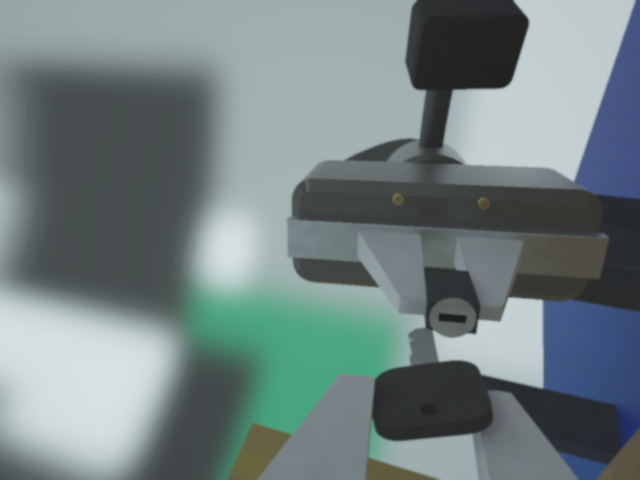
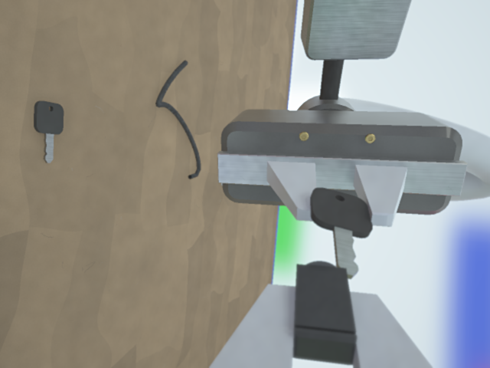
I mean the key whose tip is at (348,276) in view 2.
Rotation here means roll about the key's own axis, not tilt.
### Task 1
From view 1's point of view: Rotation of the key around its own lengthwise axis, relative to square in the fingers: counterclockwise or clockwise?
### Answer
Counterclockwise
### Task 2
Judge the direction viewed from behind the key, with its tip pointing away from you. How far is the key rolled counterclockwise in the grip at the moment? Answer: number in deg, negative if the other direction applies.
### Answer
15
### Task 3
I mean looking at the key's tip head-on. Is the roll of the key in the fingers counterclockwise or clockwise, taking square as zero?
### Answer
Clockwise
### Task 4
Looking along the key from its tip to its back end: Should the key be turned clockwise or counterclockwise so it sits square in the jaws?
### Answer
Counterclockwise
